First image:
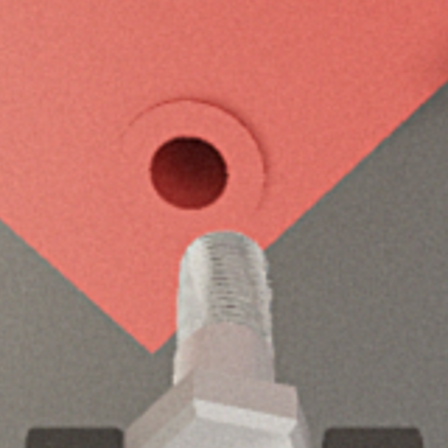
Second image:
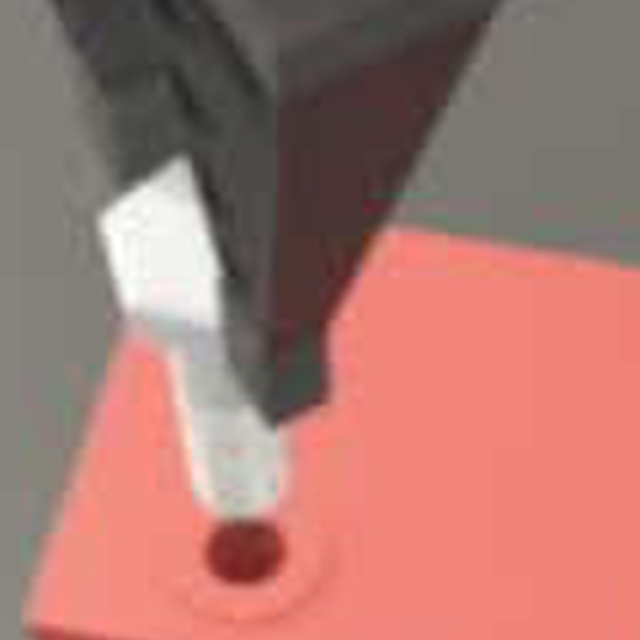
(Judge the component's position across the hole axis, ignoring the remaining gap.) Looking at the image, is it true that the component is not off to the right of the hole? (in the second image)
No
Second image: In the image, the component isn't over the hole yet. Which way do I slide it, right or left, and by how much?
Left, 1.5 mm
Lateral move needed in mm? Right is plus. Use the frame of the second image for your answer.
-1.5 mm
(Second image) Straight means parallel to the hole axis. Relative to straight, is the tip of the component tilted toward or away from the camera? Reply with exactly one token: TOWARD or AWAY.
AWAY
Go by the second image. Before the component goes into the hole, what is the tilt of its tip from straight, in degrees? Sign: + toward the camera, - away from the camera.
-8°
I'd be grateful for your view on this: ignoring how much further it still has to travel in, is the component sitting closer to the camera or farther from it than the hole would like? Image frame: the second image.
closer
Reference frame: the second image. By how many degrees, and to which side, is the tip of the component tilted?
2° to the left
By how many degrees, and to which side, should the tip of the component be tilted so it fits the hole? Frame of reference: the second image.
2° to the right
